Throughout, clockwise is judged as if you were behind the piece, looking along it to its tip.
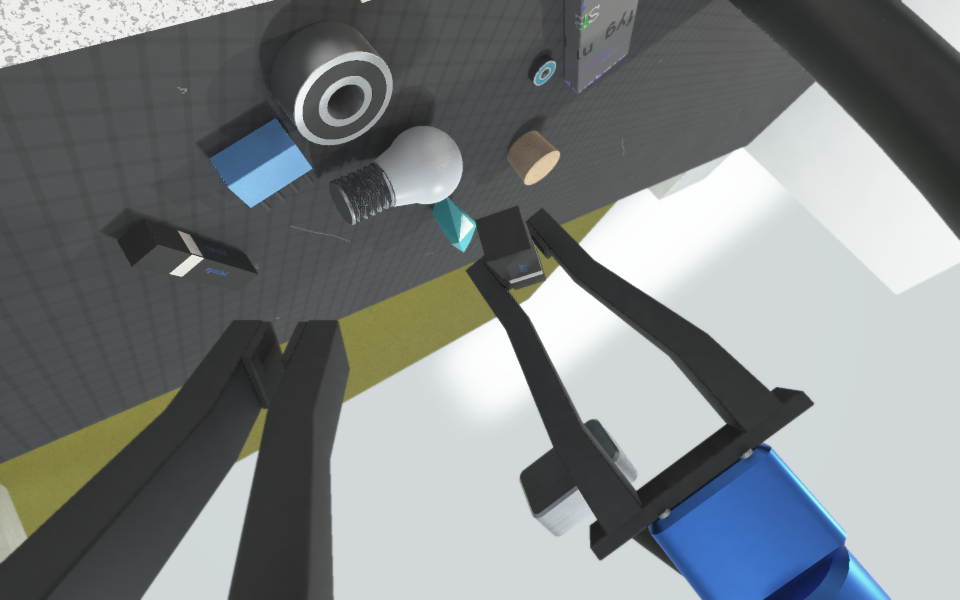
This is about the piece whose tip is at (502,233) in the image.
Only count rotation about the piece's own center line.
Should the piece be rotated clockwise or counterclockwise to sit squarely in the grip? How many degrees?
22° clockwise

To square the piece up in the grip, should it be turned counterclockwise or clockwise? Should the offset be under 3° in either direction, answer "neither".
clockwise
